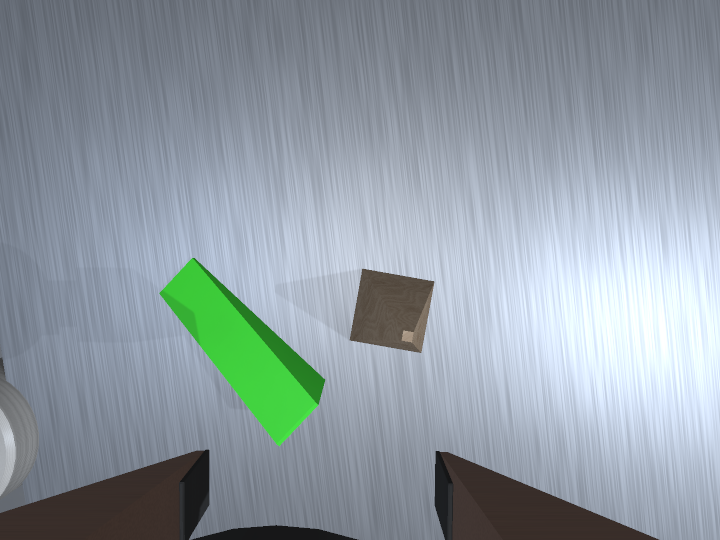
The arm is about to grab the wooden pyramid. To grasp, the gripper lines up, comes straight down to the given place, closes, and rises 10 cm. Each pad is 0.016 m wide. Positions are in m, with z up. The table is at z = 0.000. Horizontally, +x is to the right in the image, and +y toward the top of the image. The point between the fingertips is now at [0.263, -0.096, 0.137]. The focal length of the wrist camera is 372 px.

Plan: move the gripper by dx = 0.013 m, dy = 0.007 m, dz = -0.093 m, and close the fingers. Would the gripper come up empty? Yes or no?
Yes

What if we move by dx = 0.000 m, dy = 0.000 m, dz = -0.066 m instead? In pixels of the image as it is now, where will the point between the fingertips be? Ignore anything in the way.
[336, 393]

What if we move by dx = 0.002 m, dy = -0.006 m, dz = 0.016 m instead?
[323, 538]

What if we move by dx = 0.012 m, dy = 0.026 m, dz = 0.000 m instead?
[363, 390]
